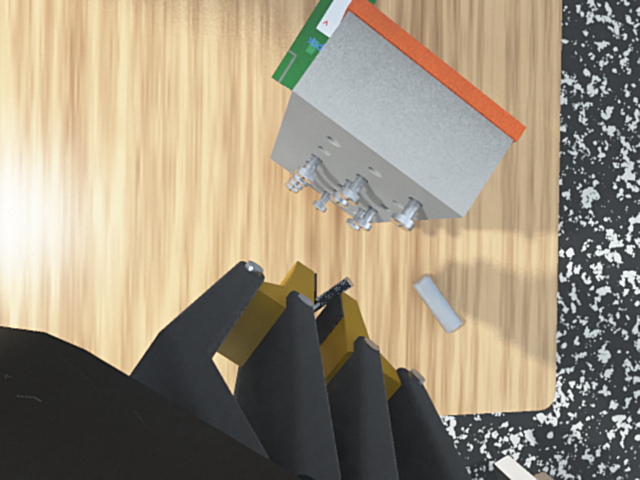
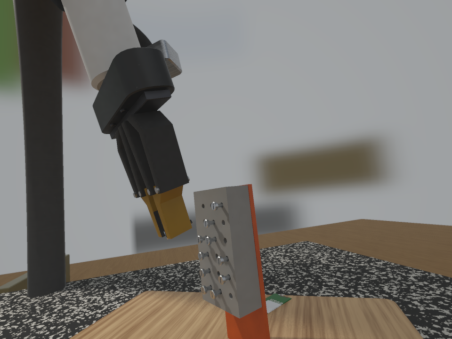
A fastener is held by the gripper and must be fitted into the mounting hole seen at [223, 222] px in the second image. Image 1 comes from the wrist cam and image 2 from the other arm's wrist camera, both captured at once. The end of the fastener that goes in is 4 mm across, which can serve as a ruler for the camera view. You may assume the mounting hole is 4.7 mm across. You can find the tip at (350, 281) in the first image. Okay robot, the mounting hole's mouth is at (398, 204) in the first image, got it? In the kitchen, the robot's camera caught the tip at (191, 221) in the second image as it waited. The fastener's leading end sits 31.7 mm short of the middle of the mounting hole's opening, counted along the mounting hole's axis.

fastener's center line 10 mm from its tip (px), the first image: (326, 297)
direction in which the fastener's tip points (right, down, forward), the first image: [0.78, -0.58, -0.23]
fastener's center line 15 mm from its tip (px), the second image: (175, 229)
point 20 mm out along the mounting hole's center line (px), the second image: (204, 226)
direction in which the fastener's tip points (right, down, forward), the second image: [0.84, -0.39, 0.36]
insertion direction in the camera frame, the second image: [0.80, -0.01, 0.60]
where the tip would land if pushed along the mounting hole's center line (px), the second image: (222, 216)
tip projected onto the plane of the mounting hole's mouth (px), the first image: (402, 202)

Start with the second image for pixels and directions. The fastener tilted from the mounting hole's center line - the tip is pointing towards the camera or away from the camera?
towards

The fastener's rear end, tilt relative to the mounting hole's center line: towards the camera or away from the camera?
away

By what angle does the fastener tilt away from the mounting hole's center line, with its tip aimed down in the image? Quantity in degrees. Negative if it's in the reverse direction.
-18

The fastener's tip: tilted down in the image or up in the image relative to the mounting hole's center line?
up

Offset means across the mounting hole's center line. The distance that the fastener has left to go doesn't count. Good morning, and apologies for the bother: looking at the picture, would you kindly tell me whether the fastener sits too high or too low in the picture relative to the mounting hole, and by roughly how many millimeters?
Too high, by 6 mm
